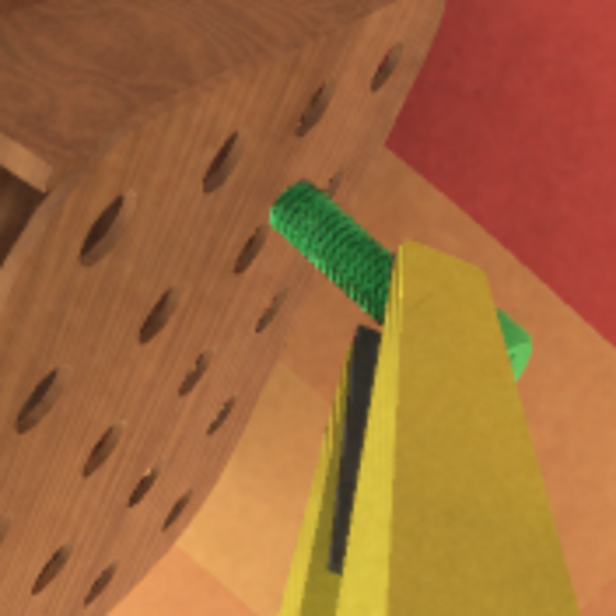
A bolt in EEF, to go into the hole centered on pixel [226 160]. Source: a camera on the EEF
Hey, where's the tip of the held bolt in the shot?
(290, 202)

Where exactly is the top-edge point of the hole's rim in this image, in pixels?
(247, 128)

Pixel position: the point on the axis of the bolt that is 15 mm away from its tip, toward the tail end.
(369, 274)

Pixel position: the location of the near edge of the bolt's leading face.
(279, 194)

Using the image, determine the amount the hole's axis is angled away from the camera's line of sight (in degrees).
72.8 degrees

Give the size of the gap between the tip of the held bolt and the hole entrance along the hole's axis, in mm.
5.6 mm

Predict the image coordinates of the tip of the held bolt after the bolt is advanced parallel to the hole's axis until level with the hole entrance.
(254, 180)

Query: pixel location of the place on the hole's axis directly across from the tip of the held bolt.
(264, 185)

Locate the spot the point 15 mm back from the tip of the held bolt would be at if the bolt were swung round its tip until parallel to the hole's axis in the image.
(386, 264)

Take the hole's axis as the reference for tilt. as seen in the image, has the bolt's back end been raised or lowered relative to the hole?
it's been lowered.

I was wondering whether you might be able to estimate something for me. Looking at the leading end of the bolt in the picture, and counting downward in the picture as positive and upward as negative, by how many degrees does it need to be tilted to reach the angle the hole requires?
+8.4°

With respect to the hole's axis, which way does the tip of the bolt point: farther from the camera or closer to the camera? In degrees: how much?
Farther, 13.8 degrees

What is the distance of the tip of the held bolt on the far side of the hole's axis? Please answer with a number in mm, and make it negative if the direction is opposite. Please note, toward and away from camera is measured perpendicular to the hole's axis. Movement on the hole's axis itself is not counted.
15.0

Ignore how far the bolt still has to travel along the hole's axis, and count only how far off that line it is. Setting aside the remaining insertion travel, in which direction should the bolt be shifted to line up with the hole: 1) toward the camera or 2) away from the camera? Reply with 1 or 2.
1
